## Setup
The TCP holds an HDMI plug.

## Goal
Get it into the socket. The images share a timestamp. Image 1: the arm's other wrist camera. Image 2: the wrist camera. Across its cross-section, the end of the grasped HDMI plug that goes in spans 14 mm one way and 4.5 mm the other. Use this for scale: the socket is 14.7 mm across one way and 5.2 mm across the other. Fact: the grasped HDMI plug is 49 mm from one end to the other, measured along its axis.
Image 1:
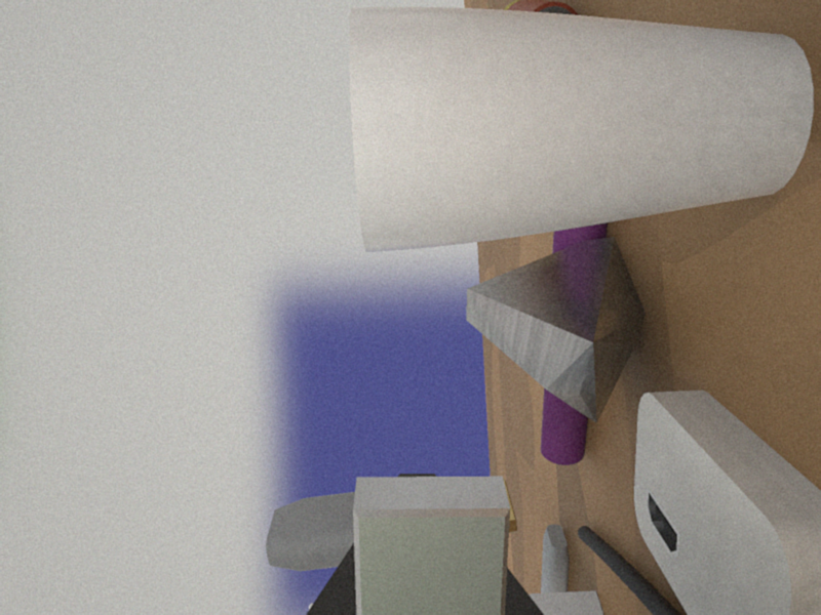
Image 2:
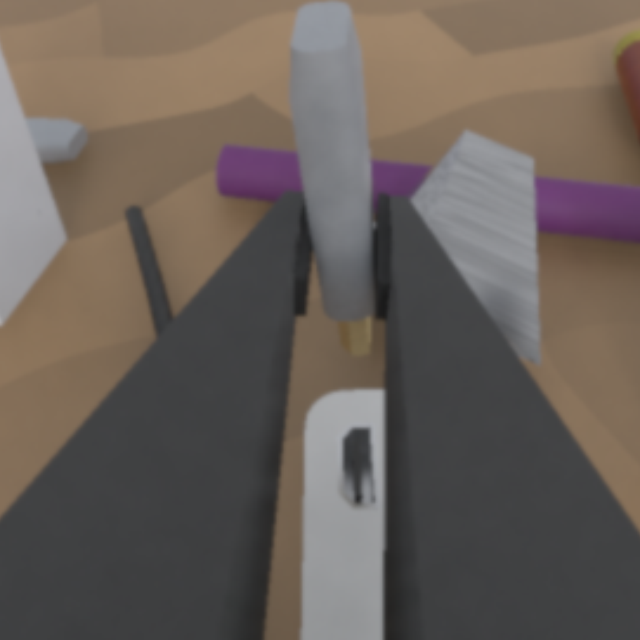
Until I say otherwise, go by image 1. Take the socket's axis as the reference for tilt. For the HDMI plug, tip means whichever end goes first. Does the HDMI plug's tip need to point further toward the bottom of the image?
Yes
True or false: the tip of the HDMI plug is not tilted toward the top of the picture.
False
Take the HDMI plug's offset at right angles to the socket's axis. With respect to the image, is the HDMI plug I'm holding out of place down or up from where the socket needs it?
up
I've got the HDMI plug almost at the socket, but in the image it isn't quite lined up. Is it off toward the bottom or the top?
top
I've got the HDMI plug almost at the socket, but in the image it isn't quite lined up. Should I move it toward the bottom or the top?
bottom
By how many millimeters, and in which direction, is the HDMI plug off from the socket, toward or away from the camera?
7.1 mm away from the camera
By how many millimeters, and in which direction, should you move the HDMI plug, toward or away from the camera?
7.1 mm toward the camera
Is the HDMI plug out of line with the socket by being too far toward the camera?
No
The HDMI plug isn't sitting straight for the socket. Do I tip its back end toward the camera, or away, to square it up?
Toward
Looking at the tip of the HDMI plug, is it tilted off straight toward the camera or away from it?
Toward
